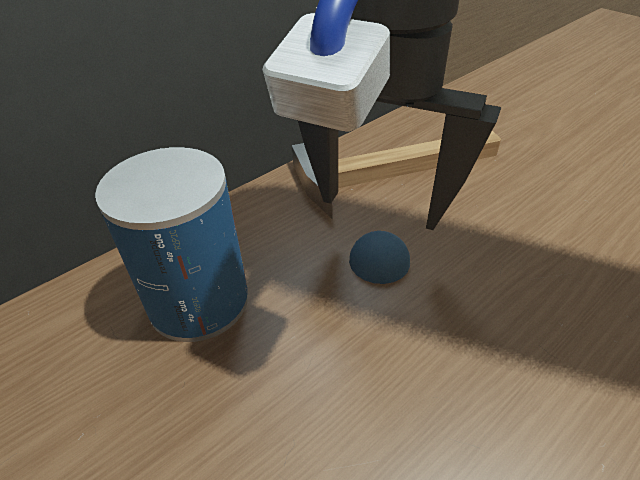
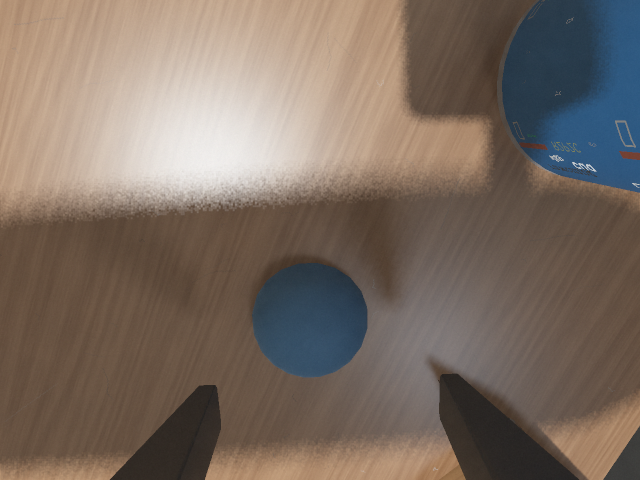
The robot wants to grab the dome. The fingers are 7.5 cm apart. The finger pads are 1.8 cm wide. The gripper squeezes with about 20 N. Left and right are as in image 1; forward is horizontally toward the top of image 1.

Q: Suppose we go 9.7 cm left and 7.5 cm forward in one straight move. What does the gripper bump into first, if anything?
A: Nothing
